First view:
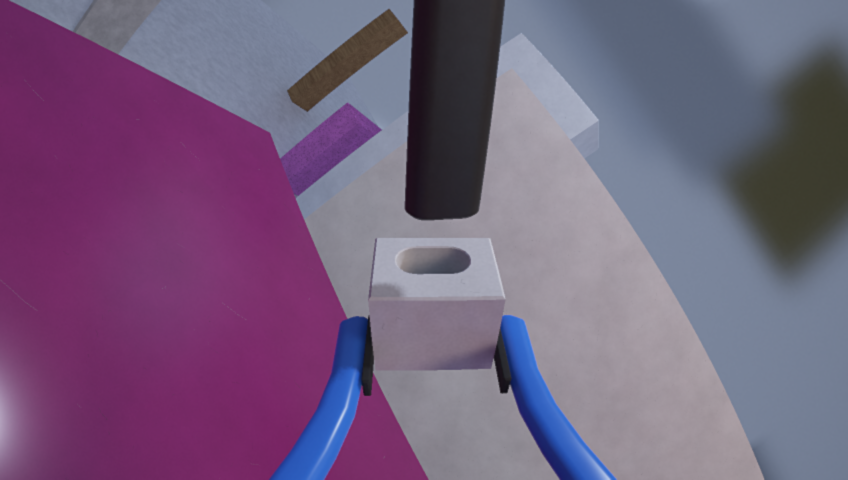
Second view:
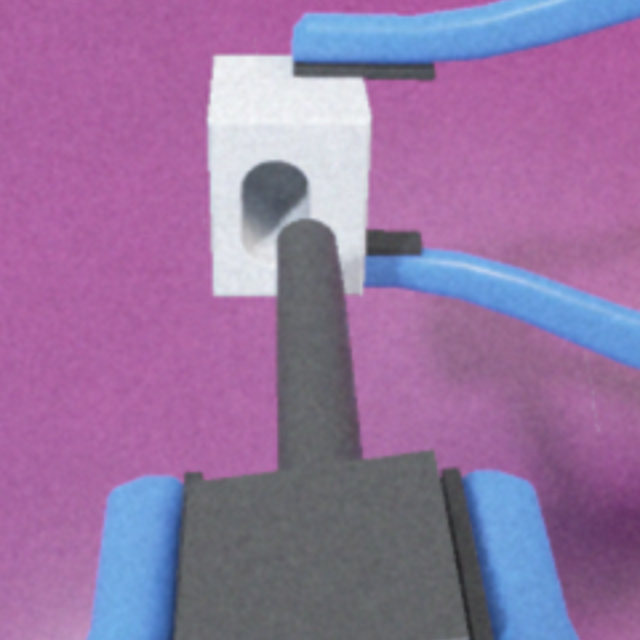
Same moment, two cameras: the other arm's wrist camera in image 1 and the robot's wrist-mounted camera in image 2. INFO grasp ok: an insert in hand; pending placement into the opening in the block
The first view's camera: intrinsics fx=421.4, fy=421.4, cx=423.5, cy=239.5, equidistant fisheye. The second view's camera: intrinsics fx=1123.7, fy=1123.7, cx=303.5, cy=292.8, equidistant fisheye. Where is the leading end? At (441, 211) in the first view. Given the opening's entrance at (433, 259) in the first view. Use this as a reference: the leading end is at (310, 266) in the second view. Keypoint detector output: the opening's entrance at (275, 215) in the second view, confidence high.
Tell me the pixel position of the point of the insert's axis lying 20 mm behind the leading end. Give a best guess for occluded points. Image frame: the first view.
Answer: (450, 118)
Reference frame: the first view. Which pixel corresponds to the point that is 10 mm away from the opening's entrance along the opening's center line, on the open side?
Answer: (434, 223)
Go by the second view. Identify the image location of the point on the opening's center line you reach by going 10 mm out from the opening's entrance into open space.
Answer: (276, 250)
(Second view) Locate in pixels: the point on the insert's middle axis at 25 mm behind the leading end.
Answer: (317, 374)
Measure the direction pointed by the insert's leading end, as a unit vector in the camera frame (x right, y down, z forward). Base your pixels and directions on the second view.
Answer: [-0.03, -0.51, 0.86]
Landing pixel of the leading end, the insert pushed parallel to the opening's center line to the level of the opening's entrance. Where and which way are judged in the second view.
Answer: (306, 208)
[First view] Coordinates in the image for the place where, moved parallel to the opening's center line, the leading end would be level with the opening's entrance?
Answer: (438, 271)
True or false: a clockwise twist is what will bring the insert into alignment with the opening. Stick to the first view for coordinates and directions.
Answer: True
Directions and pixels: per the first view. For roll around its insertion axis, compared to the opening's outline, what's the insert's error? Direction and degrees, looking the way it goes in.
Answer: Counterclockwise 9°
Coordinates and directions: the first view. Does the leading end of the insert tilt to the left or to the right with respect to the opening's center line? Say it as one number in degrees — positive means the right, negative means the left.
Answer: -2
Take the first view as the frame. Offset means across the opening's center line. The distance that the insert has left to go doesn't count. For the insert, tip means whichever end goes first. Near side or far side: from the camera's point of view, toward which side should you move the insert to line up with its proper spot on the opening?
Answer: Far side
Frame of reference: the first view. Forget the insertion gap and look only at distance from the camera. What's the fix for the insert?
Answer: Move it away from the camera.
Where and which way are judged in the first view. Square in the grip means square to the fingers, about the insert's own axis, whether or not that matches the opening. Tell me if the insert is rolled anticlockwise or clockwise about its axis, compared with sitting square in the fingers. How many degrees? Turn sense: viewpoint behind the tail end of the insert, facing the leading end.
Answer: 9° anticlockwise
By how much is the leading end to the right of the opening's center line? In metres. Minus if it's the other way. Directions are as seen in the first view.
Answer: 0.0015
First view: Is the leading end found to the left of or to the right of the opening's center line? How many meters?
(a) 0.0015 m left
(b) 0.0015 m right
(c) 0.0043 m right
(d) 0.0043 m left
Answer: b
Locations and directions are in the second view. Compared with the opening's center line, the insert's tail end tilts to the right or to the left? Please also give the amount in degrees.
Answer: 0°
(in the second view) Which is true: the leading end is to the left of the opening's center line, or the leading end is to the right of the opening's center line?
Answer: right
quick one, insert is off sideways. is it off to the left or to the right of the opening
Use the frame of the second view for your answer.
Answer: to the right
